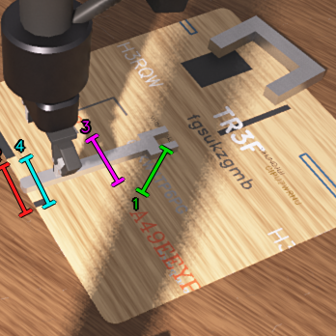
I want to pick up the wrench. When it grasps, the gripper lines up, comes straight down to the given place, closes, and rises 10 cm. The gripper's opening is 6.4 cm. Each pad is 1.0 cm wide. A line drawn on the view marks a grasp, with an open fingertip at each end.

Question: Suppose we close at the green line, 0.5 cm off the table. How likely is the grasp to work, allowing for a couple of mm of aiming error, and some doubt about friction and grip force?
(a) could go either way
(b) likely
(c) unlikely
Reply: c
